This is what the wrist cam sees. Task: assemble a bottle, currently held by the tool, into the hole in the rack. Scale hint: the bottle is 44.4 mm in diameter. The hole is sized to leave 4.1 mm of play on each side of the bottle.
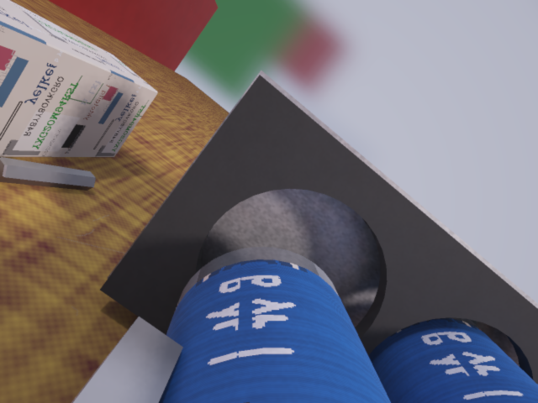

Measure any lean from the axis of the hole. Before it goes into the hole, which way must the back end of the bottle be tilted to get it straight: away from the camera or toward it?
The back end must be tilted 4° toward the camera.

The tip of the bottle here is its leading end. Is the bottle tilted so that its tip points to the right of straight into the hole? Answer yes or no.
no

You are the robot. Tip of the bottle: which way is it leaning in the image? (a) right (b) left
b

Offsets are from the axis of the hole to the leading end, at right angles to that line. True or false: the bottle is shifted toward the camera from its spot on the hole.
False

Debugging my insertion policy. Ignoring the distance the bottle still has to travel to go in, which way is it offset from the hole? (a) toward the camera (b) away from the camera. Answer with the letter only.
b
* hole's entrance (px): (290, 282)
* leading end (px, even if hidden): (259, 317)
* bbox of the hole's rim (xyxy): [195, 188, 386, 365]
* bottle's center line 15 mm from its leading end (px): (261, 359)
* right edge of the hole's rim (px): (386, 285)
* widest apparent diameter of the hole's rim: 191 px
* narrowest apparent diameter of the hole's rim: 175 px
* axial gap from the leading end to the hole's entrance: 2.5 mm
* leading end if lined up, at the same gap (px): (290, 287)
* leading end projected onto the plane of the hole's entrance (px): (260, 312)
